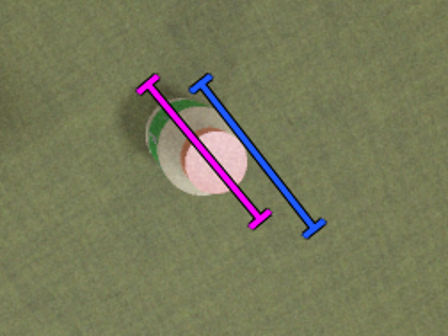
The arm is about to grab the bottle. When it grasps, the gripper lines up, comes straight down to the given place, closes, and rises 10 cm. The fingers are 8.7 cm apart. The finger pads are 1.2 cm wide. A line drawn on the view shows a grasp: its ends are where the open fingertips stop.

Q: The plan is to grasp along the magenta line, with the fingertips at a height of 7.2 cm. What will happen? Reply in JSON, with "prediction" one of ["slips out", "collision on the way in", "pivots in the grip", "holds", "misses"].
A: {"prediction": "holds"}
